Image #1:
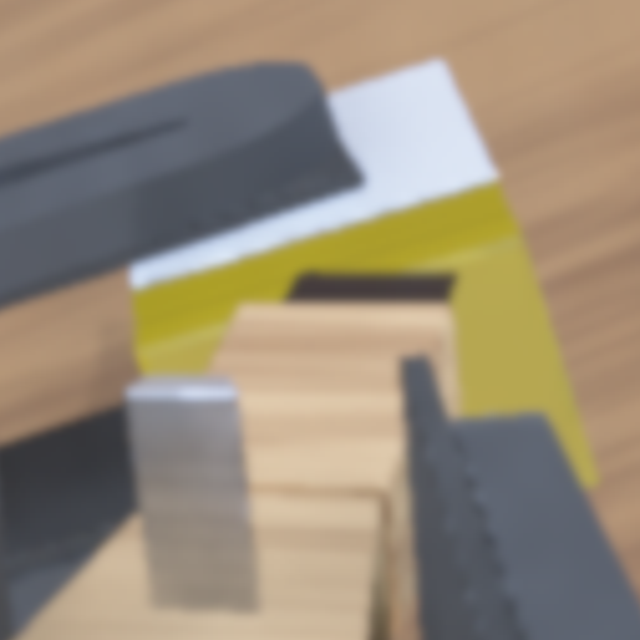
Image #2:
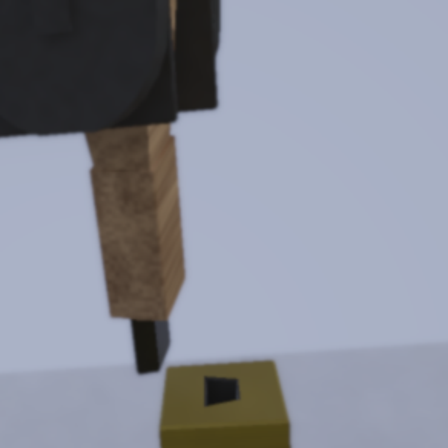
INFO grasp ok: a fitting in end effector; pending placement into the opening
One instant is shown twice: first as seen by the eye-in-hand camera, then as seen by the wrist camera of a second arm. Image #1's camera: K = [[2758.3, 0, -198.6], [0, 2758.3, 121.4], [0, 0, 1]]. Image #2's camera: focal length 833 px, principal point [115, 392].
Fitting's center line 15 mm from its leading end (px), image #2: [143, 247]
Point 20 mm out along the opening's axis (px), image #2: [211, 220]
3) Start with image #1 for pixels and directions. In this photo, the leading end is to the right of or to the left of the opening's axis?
Right
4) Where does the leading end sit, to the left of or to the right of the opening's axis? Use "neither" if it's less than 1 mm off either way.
Right
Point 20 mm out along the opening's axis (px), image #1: [412, 595]
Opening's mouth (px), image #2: [221, 389]
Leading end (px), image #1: [381, 292]
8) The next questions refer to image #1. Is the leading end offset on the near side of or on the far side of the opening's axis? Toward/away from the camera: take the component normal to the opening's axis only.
Near side
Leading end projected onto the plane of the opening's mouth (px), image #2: [157, 385]
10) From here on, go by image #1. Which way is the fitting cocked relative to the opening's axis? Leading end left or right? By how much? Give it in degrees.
16° right
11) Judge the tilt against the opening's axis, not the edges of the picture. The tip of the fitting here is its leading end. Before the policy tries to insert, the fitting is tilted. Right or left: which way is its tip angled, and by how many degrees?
Right, 16 degrees
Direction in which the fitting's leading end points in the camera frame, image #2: [0.12, 0.80, 0.59]
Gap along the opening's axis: 3.5 mm
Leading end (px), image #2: [155, 358]
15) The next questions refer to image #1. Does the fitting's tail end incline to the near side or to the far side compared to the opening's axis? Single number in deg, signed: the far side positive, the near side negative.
1
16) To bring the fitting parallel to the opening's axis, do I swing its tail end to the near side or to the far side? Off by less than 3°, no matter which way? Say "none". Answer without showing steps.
none
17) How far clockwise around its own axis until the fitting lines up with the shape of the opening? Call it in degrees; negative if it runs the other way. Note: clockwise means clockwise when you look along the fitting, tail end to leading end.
-12
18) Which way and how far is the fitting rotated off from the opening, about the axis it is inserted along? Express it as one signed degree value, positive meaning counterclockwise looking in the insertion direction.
-12°
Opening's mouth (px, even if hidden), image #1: [367, 419]
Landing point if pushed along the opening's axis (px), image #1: [374, 268]
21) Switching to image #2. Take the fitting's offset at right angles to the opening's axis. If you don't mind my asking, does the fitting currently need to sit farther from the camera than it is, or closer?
closer
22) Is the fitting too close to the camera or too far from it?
Too far
